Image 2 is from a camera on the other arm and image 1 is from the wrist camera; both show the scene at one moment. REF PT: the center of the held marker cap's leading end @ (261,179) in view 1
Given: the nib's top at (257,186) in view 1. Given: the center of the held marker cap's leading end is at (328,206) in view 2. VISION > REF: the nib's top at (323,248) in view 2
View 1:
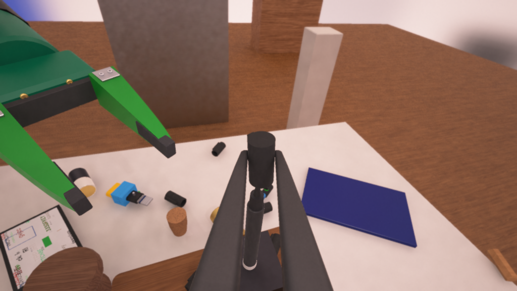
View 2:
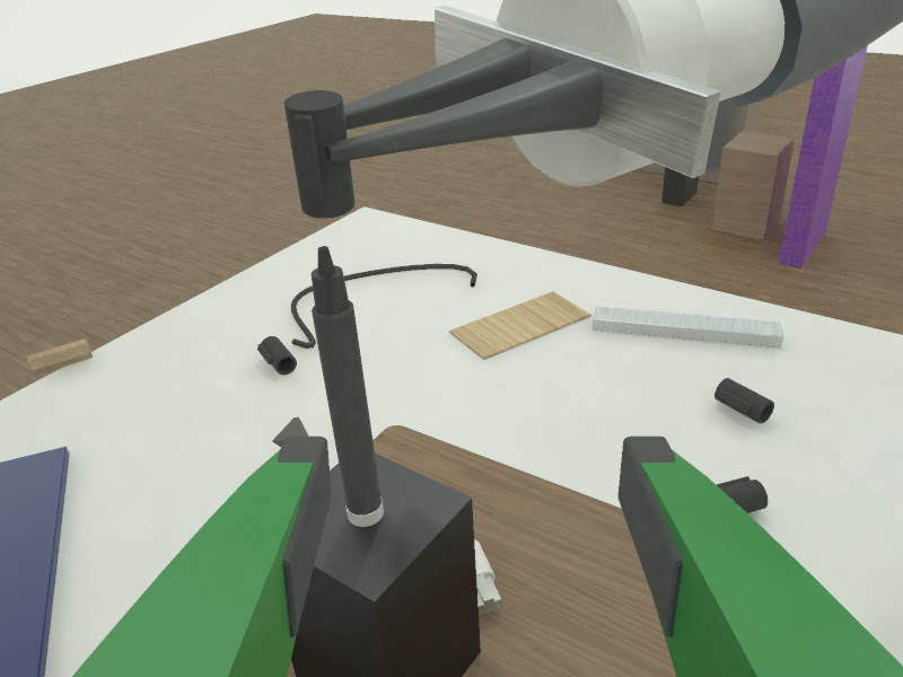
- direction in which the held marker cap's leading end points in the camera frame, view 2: [0.03, 0.80, 0.60]
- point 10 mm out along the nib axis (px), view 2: (318,217)
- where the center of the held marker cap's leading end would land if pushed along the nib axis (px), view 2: (334,242)
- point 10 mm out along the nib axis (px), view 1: (259,176)
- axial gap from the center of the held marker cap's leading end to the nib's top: 11.8 mm
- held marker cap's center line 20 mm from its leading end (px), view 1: (261,155)
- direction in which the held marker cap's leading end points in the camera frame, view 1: [0.00, 0.80, 0.61]
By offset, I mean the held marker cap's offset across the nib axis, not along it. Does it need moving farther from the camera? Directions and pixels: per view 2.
No.
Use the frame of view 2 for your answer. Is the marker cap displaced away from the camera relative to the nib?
Yes
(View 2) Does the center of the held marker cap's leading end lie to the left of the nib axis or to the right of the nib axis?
right
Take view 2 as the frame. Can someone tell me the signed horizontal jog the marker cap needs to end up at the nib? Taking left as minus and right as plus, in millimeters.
-3.5 mm
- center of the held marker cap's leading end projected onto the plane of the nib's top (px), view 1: (259,191)
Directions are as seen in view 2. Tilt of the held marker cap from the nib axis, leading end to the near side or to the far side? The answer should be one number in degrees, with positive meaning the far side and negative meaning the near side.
4.8
